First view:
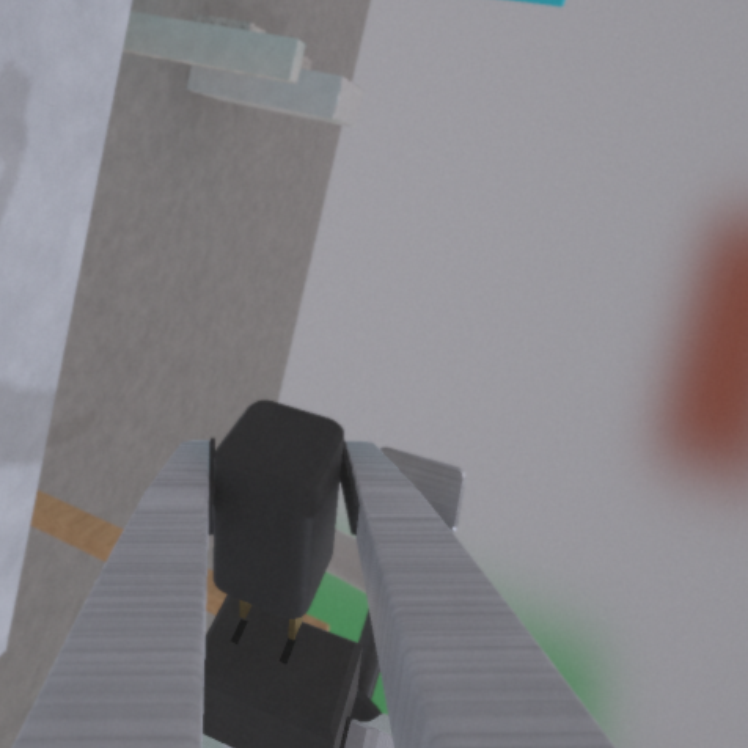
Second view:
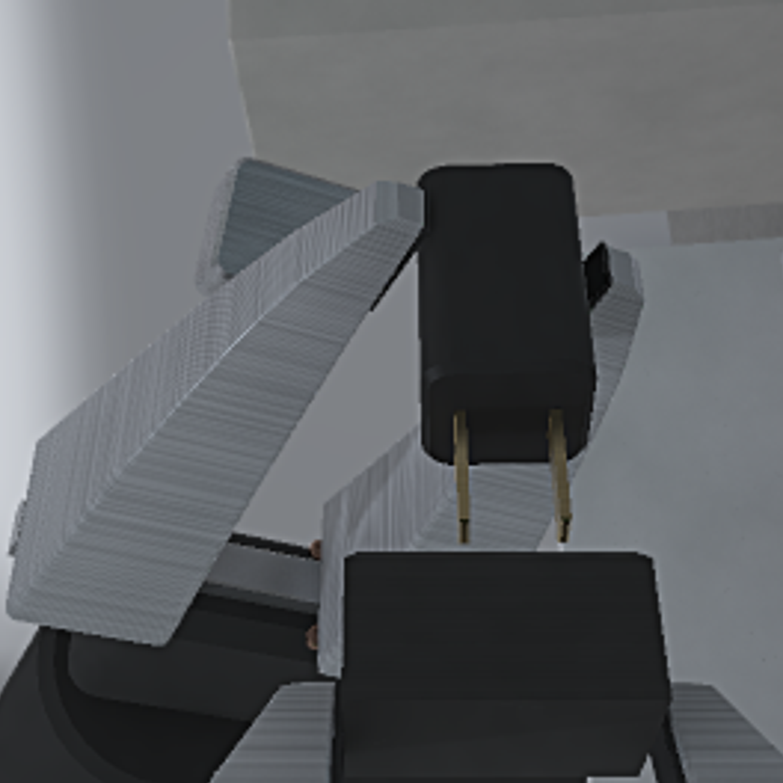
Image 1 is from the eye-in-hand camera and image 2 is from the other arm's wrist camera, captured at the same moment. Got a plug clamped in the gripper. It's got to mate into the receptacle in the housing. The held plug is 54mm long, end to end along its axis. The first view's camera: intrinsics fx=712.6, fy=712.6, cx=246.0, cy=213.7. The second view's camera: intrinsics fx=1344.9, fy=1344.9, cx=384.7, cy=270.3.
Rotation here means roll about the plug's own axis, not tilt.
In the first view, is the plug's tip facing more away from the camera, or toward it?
Away
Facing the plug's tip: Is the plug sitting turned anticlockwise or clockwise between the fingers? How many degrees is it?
Anticlockwise, 26 deg
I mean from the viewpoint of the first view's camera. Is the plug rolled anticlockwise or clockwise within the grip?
Clockwise
